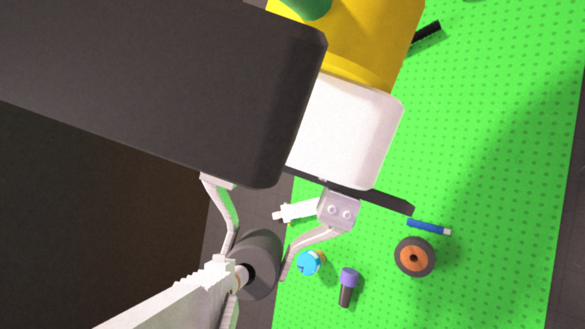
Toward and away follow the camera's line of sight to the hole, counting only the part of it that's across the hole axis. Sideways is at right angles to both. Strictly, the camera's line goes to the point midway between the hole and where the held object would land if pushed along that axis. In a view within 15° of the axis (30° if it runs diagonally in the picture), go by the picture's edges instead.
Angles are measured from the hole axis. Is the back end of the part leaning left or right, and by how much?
Left, 11°
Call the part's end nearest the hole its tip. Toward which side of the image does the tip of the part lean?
Right
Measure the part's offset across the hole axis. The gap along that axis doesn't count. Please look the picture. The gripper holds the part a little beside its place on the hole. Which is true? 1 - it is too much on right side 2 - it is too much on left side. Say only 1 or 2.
2
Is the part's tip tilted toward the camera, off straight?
No.
